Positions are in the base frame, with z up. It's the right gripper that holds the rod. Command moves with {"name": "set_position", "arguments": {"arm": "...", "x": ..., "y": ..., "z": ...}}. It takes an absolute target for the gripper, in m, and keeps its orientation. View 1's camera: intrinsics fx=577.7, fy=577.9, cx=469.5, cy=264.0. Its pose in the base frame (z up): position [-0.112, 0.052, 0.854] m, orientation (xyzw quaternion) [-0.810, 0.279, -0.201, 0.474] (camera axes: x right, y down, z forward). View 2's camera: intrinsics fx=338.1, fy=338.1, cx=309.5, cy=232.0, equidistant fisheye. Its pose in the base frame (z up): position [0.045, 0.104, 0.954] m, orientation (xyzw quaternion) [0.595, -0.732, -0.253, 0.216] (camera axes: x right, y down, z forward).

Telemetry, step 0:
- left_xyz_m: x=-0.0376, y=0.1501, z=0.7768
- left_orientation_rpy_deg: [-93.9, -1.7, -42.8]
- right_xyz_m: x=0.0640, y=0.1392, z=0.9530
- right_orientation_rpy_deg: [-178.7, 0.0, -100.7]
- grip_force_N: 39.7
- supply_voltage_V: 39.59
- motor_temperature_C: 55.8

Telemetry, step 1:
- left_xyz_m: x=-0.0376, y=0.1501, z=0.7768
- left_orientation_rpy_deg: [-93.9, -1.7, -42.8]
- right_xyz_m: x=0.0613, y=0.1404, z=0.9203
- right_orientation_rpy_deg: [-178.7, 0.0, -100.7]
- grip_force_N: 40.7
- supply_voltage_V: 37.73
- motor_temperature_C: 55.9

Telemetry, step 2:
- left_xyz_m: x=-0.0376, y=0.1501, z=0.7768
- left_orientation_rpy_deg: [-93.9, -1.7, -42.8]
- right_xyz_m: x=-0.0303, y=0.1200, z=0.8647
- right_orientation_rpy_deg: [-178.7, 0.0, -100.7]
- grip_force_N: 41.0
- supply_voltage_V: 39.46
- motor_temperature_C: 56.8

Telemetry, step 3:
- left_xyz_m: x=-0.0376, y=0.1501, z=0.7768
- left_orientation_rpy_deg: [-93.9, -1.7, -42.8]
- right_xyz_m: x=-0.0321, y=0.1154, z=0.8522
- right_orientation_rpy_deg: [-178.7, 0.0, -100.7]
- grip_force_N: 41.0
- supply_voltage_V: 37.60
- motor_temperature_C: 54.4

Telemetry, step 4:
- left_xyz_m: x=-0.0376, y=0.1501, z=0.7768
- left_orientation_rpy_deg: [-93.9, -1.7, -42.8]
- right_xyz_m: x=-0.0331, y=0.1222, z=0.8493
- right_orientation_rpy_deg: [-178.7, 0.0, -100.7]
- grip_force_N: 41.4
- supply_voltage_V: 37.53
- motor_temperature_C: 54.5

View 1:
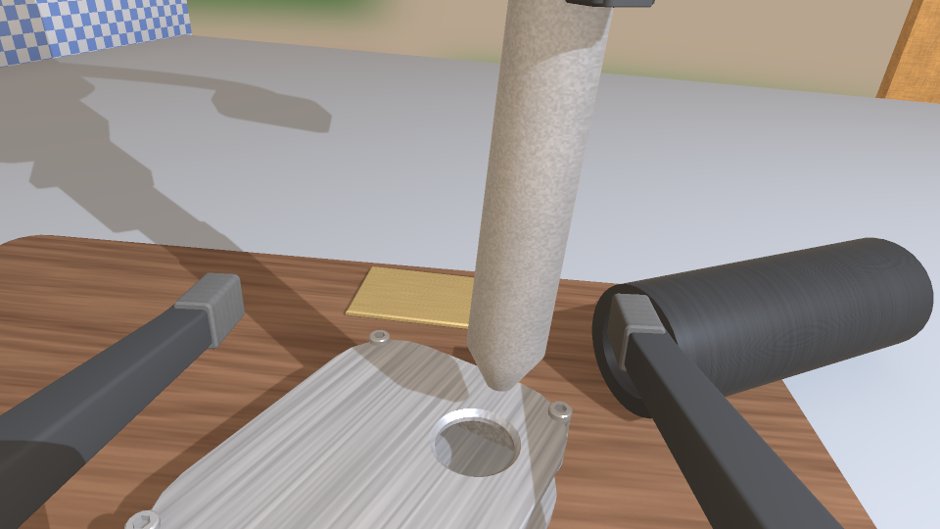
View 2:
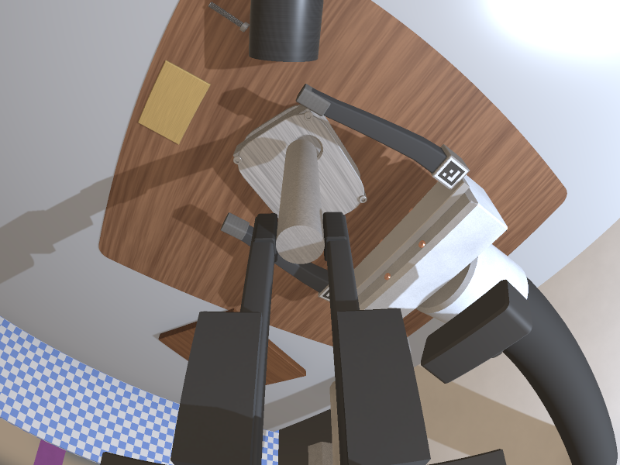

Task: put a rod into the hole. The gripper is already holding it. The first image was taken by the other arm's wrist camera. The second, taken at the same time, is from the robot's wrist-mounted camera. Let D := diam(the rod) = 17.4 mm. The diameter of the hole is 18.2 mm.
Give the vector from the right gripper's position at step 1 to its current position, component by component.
x=-0.0944, y=-0.0182, z=-0.0710
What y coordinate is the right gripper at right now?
0.1222
